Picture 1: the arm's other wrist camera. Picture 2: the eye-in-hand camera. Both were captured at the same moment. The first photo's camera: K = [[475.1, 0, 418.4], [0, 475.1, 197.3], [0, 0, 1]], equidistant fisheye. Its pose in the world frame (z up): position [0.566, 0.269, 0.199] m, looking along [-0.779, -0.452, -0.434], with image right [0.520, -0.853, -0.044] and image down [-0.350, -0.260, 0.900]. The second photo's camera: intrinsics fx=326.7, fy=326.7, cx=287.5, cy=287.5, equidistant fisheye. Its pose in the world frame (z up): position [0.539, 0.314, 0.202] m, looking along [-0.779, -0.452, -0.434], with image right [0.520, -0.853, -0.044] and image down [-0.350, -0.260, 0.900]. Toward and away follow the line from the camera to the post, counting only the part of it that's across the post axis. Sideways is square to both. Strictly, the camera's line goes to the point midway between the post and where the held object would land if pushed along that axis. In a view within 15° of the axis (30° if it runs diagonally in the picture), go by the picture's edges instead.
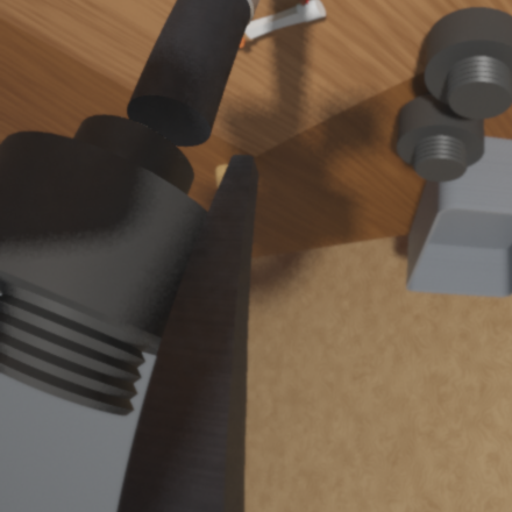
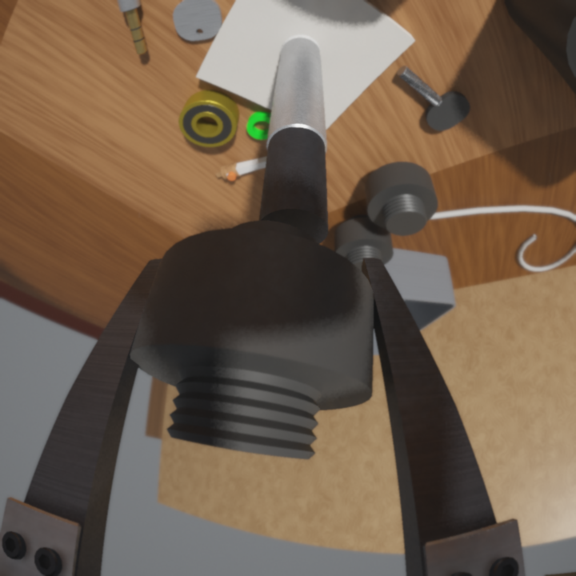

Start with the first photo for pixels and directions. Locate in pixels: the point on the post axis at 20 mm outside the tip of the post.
x=140, y=211

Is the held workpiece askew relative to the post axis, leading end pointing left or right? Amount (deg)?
5.8 degrees right

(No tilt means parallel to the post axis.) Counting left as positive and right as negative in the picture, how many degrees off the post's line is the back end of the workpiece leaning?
5.8°

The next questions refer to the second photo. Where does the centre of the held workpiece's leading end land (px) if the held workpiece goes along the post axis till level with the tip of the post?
x=273, y=229

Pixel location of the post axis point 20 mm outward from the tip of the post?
x=289, y=298

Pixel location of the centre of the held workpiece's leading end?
x=271, y=254

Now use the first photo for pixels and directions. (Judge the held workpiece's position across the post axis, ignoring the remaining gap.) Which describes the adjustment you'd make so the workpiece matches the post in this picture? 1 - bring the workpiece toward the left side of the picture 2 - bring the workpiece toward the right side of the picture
2

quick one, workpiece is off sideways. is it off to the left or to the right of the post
to the left

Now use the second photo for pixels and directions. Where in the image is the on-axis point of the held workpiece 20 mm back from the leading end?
x=259, y=325

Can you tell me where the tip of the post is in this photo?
x=293, y=231

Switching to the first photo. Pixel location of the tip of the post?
x=168, y=122

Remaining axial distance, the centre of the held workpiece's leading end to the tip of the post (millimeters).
7.8 mm

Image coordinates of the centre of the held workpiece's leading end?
x=135, y=154

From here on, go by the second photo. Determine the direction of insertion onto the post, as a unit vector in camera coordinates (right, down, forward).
[0.04, -0.90, 0.43]

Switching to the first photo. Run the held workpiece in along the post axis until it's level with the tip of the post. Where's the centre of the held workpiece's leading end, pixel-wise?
x=147, y=122
